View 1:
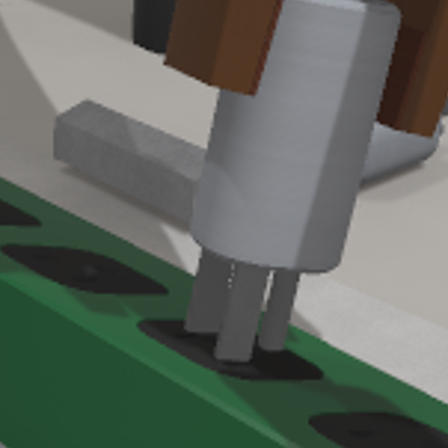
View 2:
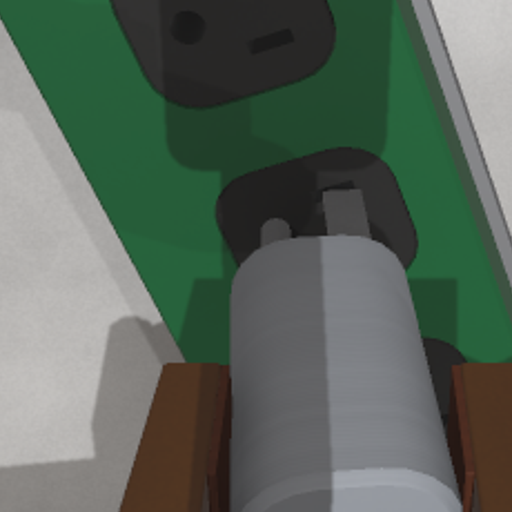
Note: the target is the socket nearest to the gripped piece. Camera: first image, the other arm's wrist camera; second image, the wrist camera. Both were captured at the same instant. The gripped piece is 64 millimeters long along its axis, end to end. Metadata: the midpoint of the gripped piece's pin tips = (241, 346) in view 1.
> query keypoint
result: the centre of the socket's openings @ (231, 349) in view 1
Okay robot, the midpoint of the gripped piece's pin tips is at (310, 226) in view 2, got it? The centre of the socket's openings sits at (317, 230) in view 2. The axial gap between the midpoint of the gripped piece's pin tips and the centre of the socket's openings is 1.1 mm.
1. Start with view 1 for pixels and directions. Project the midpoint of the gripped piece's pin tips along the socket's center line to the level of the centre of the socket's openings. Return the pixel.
(239, 352)
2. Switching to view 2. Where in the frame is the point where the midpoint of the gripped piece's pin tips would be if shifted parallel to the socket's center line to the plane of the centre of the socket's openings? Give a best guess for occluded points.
(311, 223)
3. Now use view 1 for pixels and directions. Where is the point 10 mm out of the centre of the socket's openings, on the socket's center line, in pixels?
(246, 297)
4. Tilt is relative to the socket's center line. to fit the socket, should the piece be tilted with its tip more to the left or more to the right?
left
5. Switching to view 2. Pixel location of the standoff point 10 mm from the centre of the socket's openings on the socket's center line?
(316, 267)
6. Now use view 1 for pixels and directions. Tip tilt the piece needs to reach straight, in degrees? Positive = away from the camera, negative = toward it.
-4°
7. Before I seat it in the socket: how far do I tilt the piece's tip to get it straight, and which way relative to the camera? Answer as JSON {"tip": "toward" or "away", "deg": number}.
{"tip": "toward", "deg": 4}
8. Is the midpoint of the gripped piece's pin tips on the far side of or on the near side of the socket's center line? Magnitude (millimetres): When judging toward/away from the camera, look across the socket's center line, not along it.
near side, 0.7 mm
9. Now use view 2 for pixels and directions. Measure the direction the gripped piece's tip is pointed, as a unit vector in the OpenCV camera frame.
[-0.09, -0.41, 0.91]
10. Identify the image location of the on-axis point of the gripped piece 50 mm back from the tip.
(338, 457)
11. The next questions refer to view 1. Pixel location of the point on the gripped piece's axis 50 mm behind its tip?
(304, 73)
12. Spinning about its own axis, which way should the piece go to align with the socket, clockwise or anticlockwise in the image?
It should go anticlockwise.
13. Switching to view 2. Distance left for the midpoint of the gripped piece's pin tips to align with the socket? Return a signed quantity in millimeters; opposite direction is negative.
-1.1
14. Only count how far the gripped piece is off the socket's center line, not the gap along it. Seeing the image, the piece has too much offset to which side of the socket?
The left
